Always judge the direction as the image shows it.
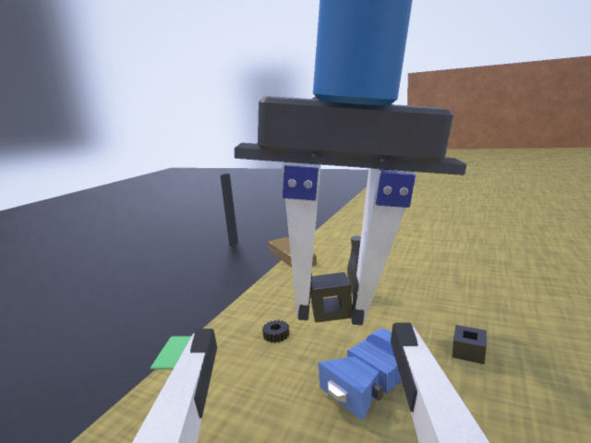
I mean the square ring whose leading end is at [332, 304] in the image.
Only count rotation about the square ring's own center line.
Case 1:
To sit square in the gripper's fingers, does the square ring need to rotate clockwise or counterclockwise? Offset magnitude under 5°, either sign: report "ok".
Clockwise
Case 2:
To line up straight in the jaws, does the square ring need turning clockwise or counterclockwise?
Clockwise
